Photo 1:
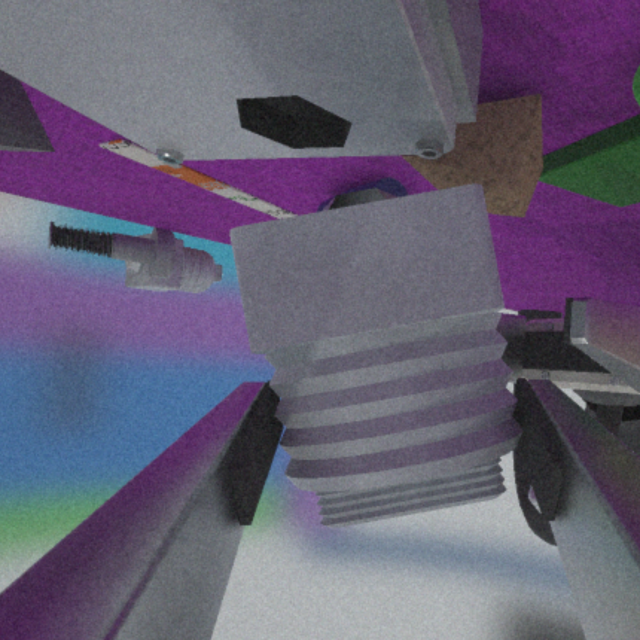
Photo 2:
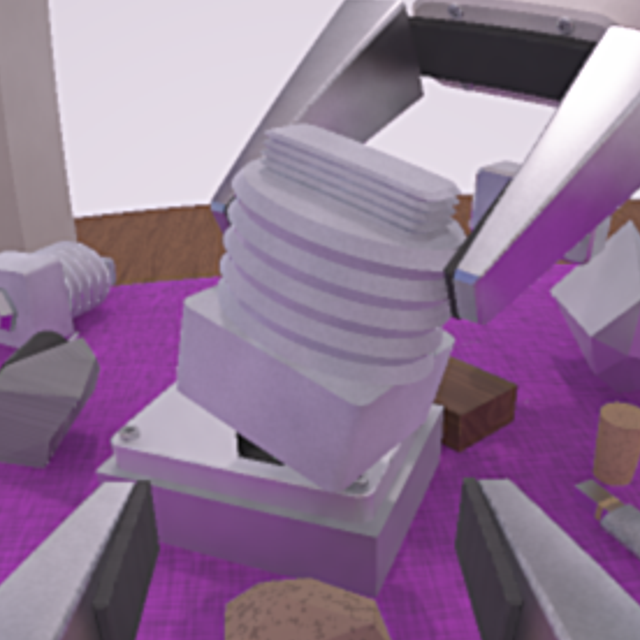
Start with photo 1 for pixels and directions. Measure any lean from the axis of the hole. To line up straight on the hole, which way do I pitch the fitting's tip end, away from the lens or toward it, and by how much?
Toward the lens, 4°
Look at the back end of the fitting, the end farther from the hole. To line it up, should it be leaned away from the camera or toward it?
Away
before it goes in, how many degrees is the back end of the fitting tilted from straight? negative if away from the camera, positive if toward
+4°
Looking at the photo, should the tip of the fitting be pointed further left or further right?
It should be pointed further right.
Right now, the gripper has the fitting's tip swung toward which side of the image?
Left
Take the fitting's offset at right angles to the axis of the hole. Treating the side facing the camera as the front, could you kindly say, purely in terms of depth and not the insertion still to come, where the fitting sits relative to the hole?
Behind it
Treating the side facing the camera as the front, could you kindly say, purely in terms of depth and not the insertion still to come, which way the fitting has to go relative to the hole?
Toward the front
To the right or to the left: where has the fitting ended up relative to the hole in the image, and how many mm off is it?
To the right, 16 mm
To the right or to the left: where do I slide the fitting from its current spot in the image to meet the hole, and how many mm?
To the left, 16 mm
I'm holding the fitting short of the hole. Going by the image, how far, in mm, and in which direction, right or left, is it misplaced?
16 mm, right
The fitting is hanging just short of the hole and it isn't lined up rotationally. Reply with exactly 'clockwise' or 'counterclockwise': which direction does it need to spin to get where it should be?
counterclockwise
